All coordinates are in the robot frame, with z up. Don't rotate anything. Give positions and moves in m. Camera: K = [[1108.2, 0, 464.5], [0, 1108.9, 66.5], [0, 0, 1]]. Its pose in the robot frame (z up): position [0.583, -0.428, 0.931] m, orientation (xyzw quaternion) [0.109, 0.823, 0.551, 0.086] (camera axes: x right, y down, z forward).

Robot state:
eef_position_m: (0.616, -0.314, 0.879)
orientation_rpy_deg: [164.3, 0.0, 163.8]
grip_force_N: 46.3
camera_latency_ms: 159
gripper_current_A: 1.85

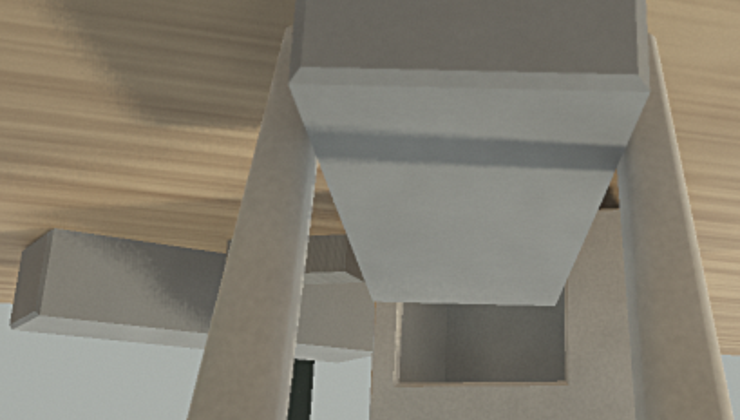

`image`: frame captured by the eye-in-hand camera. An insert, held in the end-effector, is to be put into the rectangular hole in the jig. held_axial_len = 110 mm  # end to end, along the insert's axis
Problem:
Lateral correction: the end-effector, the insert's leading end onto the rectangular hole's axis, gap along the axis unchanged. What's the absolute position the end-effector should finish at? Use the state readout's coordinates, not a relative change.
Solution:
(0.625, -0.314, 0.885)

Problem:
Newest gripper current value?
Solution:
1.85 A
